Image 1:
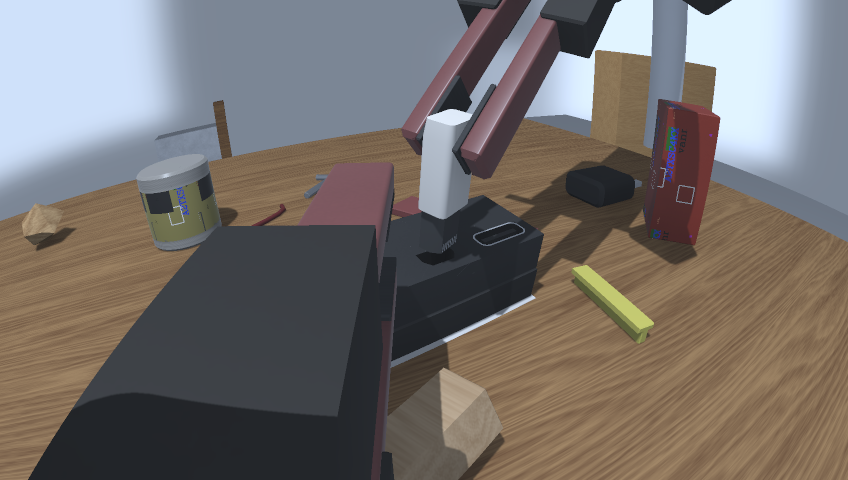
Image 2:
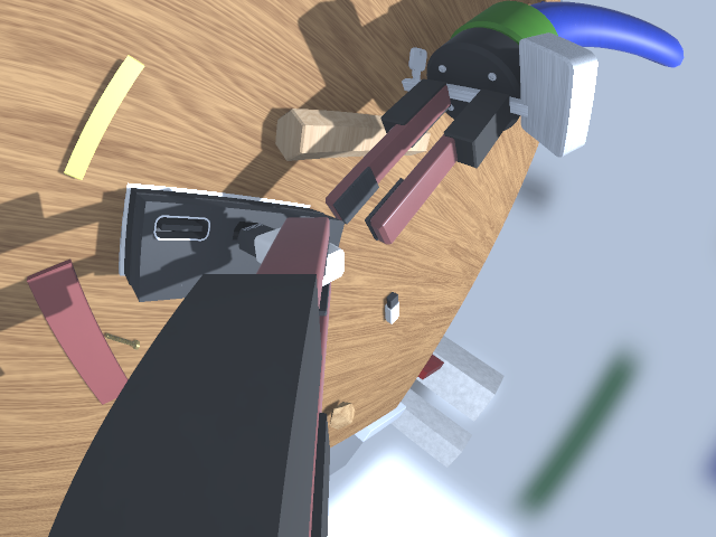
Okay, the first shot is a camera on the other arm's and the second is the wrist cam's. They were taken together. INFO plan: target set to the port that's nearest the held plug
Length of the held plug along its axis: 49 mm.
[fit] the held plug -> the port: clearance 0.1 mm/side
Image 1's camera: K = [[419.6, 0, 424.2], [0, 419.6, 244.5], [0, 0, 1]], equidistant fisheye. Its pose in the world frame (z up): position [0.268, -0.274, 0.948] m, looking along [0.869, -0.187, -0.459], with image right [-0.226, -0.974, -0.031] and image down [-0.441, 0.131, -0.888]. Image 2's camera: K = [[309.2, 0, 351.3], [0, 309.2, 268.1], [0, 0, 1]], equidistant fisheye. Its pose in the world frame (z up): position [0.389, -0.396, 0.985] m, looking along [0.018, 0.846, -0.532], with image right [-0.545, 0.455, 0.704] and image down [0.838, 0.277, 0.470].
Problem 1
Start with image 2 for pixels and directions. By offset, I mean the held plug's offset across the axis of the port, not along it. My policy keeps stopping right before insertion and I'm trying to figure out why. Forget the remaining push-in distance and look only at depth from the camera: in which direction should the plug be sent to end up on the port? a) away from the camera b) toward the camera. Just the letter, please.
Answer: a

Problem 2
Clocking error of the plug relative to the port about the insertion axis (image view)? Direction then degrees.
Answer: CCW 19 deg

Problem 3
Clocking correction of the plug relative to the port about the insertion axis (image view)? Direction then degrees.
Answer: CW 19 deg

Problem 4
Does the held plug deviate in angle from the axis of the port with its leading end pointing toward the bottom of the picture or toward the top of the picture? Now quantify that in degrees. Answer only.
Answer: 2 deg down

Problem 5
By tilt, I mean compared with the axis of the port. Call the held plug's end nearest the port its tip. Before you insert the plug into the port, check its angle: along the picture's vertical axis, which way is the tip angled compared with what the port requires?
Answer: Down
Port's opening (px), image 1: x=437, y=255
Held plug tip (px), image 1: x=439, y=243
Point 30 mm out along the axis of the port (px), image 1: x=442, y=183
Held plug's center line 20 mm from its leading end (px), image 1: x=444, y=197
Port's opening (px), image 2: x=247, y=231
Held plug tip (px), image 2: x=250, y=234
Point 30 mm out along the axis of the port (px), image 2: x=285, y=251
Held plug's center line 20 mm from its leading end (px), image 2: x=277, y=246
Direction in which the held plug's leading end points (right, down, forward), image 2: [-0.76, -0.31, 0.58]
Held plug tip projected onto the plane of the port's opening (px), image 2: x=245, y=232
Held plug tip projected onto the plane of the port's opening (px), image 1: x=438, y=254

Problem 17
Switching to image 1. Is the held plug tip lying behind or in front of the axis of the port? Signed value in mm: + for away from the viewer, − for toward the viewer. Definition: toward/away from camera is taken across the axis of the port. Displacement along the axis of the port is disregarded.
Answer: 1

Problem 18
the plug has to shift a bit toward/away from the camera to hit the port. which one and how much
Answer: toward, 1 mm

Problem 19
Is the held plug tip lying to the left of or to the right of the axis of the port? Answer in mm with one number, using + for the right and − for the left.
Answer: 0
